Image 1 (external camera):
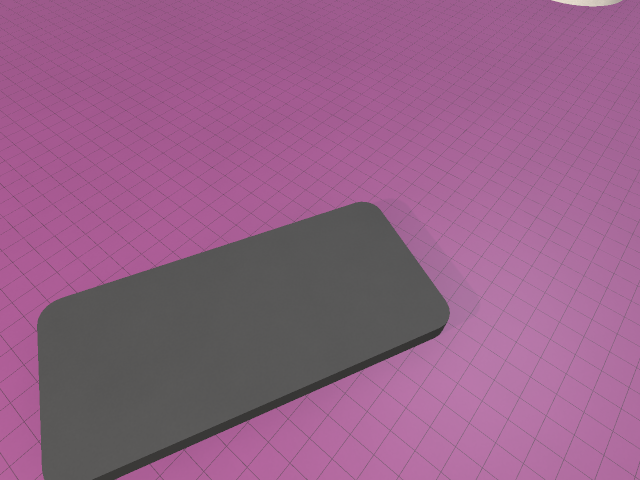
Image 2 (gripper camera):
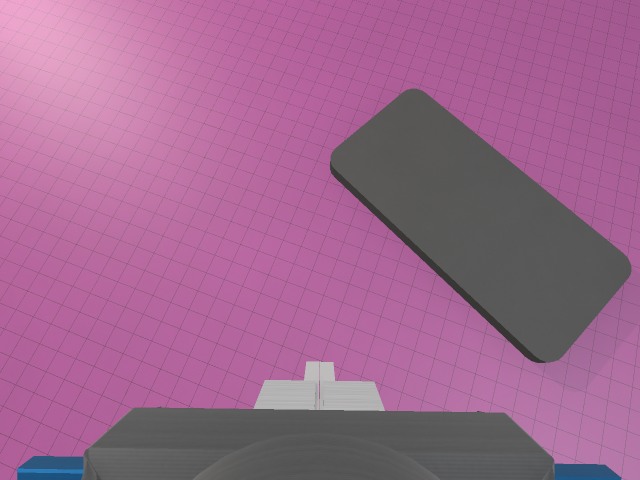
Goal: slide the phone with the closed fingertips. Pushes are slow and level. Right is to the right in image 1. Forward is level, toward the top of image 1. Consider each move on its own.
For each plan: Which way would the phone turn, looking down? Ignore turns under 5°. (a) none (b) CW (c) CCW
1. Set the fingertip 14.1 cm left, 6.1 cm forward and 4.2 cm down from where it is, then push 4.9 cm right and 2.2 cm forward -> a
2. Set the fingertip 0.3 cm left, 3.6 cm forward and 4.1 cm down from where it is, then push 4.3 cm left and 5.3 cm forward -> a
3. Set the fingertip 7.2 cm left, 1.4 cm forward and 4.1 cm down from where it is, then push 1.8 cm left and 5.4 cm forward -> b
